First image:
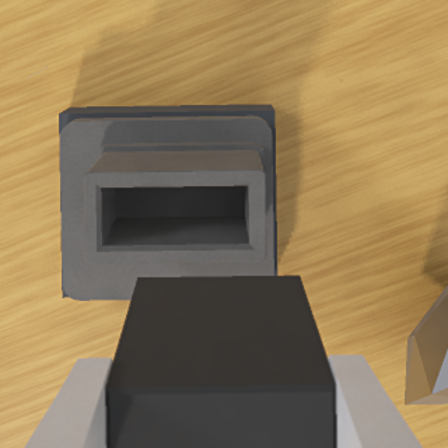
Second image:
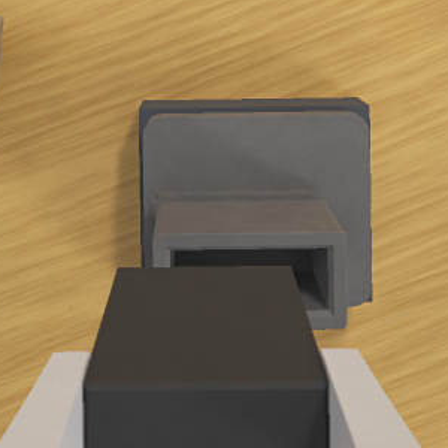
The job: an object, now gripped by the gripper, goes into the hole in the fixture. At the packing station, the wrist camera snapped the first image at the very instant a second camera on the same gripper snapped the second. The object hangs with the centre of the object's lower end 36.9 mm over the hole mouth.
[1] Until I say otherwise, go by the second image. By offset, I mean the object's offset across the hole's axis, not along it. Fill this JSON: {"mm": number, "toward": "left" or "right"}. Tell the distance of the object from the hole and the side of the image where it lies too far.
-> {"mm": 12.9, "toward": "left"}

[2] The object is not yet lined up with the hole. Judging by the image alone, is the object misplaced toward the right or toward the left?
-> Toward the left

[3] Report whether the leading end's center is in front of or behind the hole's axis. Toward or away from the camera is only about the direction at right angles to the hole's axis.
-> in front

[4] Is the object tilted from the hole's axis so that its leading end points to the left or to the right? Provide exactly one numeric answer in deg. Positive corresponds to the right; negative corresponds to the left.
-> 0
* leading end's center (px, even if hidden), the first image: [219, 301]
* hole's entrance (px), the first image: [174, 217]
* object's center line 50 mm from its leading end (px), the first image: [221, 409]
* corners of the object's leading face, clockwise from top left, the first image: [141, 279], [296, 277], [296, 323], [142, 325]
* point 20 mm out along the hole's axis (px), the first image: [170, 236]
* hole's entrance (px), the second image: [249, 282]
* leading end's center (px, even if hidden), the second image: [204, 293]
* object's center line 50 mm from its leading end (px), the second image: [205, 407]
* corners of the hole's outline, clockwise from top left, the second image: [170, 251], [328, 249], [329, 312], [171, 314]
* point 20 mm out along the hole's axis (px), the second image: [254, 311]
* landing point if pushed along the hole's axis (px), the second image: [203, 242]
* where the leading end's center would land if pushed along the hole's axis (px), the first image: [218, 254]

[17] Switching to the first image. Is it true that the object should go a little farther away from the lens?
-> No

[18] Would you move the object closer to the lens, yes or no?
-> Yes
